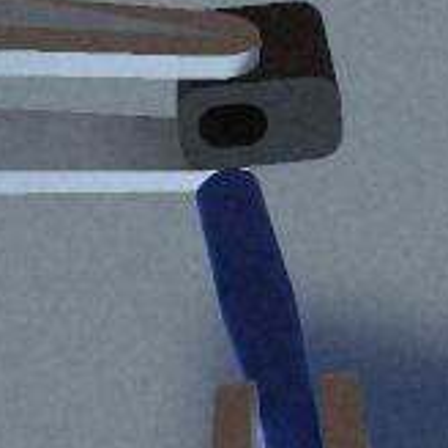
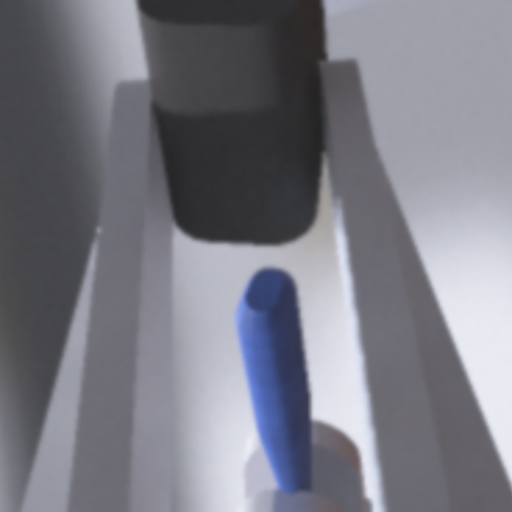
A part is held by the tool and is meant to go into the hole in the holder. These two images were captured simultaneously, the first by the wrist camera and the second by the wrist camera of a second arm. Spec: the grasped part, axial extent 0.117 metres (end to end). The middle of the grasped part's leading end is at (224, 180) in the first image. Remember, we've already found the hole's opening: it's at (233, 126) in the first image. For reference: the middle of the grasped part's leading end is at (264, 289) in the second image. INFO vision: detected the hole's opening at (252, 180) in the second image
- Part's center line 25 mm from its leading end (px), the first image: (245, 257)
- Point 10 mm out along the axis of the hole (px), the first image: (234, 151)
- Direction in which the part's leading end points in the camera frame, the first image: [-0.21, -0.52, 0.83]
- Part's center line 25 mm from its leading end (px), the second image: (277, 372)
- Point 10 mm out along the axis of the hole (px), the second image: (258, 228)
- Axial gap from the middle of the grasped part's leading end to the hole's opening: 20.8 mm
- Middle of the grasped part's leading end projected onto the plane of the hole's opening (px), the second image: (252, 192)
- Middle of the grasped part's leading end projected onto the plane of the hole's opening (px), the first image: (222, 125)
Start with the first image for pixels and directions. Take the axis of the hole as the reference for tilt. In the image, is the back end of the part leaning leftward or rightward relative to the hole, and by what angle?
Rightward, 7°
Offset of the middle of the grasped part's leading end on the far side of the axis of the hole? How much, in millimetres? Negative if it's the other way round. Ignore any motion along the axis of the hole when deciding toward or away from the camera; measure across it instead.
-0.2
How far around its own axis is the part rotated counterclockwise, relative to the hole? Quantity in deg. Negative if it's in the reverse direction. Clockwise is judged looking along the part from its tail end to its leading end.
14
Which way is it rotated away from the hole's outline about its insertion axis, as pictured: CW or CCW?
CCW
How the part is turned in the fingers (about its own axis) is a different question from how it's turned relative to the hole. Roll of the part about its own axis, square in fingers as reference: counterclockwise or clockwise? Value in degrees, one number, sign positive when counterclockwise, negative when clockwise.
14
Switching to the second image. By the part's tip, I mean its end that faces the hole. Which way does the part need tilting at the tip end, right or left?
Right
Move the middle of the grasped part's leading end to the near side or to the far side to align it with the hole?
Far side
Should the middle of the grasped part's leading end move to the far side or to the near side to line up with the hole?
Far side
